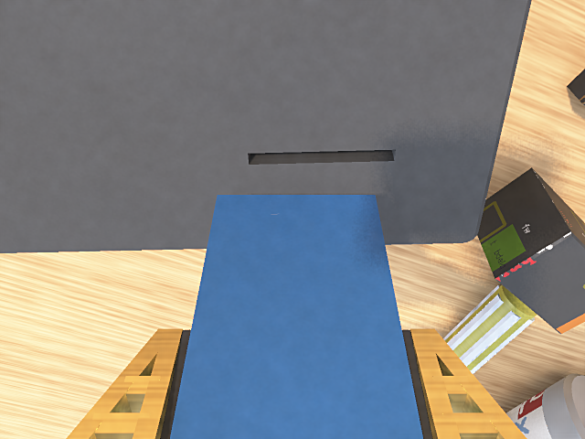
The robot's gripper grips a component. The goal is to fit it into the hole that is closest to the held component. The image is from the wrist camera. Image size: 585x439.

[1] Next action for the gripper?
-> Move the component 6 mm right and 1 mm closer to the camera. Then push it straight in.

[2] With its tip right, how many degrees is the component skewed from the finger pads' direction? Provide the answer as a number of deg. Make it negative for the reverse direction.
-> 0

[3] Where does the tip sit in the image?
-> x=296, y=198

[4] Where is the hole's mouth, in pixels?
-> x=321, y=157

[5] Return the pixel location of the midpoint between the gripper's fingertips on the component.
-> x=296, y=337

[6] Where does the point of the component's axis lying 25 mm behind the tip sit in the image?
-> x=296, y=279

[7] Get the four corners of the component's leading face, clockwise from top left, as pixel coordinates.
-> x=217, y=194, x=375, y=194, x=374, y=202, x=218, y=202

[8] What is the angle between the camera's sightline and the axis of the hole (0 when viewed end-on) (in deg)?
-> 32

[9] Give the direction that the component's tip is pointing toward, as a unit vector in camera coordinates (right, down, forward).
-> [0.00, -0.61, 0.79]

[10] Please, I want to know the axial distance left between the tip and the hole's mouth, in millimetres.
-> 15

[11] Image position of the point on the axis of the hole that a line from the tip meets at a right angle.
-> x=324, y=194

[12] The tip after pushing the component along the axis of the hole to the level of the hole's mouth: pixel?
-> x=296, y=161
